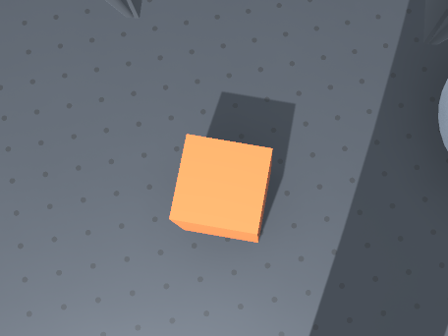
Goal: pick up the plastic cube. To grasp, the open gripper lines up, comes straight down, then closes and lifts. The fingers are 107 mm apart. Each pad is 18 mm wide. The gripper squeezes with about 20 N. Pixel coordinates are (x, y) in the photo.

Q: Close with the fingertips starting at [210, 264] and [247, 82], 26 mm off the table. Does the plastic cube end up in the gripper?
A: Yes.
